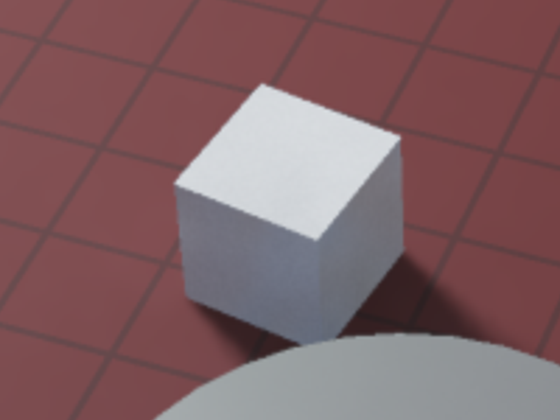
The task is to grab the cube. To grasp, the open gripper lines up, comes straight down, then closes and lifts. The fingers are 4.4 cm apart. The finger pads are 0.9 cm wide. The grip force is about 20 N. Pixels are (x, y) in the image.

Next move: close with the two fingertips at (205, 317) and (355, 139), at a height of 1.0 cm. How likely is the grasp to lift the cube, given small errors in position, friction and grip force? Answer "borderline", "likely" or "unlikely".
likely
